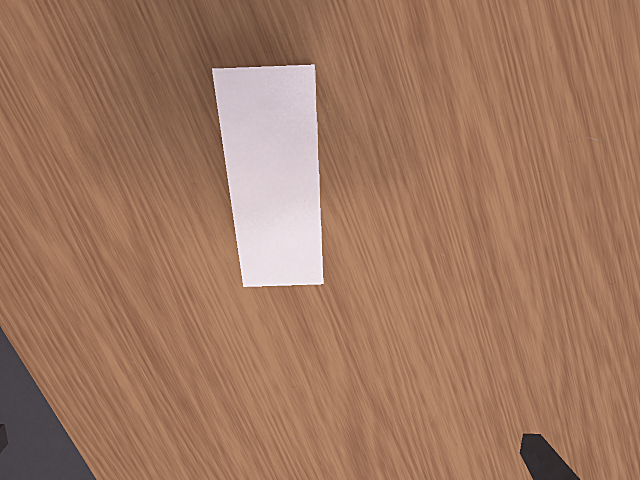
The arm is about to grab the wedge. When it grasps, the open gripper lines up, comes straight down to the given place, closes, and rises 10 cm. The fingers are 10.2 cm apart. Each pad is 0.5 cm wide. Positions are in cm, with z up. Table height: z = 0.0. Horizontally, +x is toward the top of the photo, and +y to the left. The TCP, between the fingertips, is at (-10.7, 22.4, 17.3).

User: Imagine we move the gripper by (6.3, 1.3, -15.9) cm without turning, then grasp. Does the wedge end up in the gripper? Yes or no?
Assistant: Yes

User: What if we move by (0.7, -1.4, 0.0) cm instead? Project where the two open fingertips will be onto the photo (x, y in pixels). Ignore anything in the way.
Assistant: (70, 405) and (595, 415)

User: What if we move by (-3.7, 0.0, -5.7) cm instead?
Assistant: (132, 413) and (441, 418)

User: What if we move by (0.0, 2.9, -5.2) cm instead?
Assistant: (17, 315) and (357, 322)

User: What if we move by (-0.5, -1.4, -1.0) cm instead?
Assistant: (100, 422) and (564, 431)

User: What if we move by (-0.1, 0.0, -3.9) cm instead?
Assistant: (93, 341) and (466, 348)

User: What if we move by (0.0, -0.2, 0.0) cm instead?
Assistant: (17, 434) and (532, 443)
